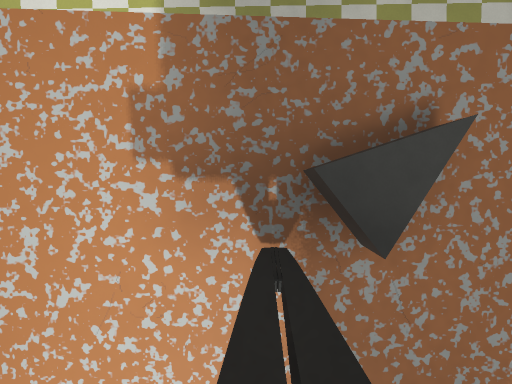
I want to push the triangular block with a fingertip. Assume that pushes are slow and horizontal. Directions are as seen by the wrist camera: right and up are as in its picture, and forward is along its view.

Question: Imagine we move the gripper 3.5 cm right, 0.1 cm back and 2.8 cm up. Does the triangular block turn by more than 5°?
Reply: No

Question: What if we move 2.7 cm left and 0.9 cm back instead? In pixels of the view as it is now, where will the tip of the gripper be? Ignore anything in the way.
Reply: [218, 257]

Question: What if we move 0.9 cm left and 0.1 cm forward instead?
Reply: [255, 251]

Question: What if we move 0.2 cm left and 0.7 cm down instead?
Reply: [270, 265]
